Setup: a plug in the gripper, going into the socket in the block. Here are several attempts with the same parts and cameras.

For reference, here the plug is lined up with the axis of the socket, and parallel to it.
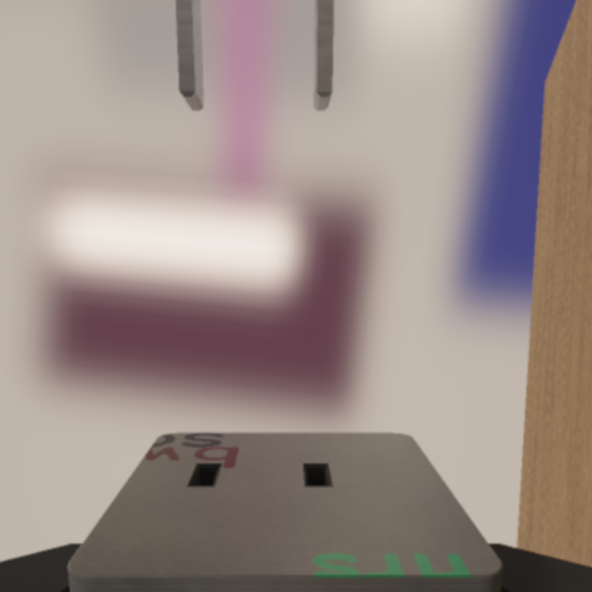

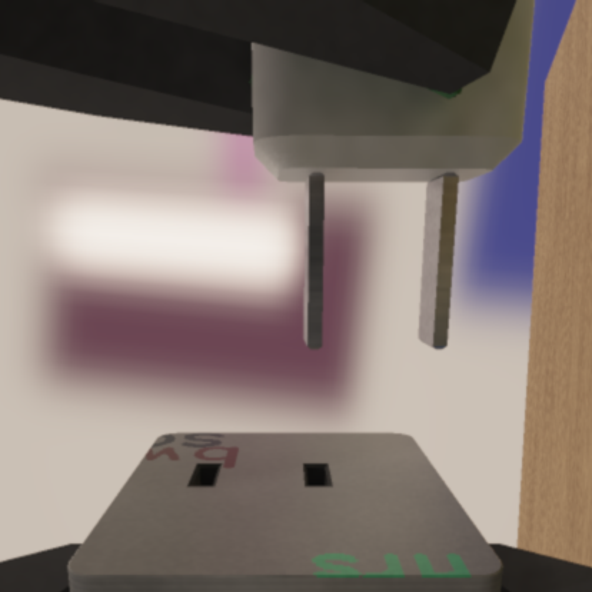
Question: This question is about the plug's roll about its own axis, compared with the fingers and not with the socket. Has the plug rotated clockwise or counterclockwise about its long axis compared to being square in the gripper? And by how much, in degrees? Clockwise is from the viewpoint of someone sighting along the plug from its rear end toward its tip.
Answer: 10 degrees clockwise

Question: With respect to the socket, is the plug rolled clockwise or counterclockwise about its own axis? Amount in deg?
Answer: 2 degrees counterclockwise

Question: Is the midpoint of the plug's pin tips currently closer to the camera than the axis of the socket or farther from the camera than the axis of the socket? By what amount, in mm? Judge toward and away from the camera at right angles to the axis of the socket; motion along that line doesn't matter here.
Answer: 0.4 mm closer

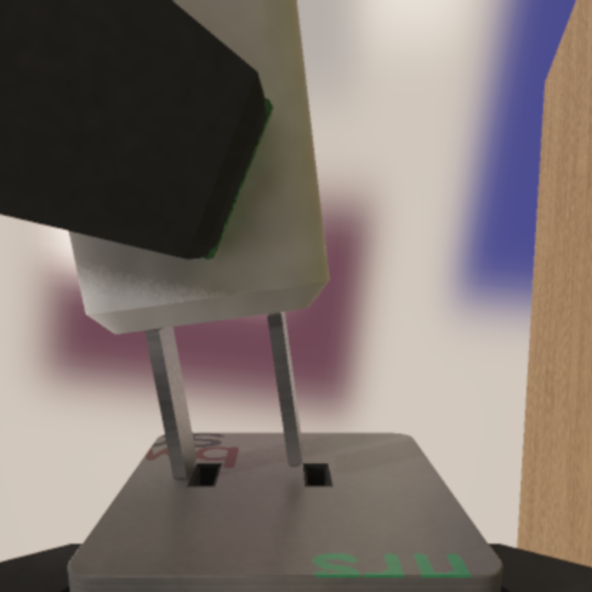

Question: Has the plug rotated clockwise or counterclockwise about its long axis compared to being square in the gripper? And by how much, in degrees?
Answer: 0 degrees

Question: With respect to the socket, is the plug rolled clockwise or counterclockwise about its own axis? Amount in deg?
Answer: 2 degrees clockwise

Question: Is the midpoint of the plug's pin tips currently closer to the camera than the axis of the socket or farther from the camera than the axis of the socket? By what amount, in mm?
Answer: 0.2 mm farther
